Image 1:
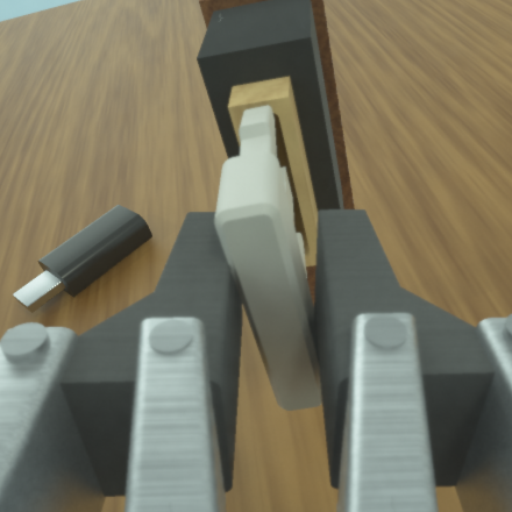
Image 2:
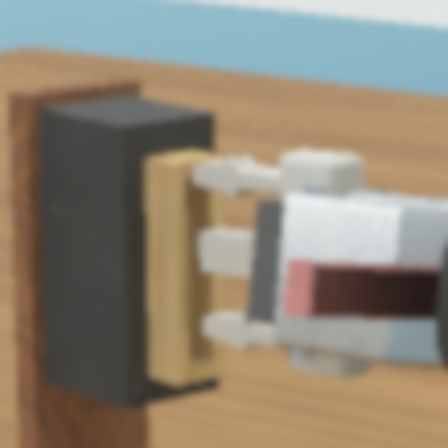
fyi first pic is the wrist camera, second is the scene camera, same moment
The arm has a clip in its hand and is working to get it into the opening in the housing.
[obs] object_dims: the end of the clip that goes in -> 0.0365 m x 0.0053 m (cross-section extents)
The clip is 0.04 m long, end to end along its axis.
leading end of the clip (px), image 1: (276, 183)
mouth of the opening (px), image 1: (281, 194)
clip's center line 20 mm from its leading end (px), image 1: (277, 243)
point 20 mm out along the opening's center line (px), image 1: (278, 259)
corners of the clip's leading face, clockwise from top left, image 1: (242, 110), (270, 104), (304, 245), (280, 249)
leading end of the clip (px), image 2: (208, 249)
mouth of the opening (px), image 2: (200, 271)
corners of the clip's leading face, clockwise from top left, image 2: (192, 165), (213, 161), (224, 331), (203, 336)
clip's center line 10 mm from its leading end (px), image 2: (244, 253)
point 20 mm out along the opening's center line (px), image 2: (267, 289)
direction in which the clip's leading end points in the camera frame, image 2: [-0.76, -0.07, 0.65]
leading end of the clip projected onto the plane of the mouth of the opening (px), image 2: (199, 246)
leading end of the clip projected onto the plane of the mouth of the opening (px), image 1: (276, 176)
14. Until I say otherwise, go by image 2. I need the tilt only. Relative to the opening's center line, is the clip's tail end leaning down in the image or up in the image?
up
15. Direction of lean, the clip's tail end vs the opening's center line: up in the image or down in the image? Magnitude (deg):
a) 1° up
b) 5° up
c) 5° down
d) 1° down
b
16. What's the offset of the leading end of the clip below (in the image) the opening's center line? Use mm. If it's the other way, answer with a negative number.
-4.5
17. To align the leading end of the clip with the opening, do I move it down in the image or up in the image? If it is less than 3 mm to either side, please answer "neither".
down
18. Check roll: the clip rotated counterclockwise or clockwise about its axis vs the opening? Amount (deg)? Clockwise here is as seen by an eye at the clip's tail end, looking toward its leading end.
0°
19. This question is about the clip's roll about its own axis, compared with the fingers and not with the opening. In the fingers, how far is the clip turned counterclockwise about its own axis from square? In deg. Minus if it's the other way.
11
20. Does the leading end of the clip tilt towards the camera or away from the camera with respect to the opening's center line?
towards
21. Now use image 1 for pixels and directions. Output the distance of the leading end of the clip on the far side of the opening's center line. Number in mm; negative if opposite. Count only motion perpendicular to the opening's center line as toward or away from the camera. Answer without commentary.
-4.6
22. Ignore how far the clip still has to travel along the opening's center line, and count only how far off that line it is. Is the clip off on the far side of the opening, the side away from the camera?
No
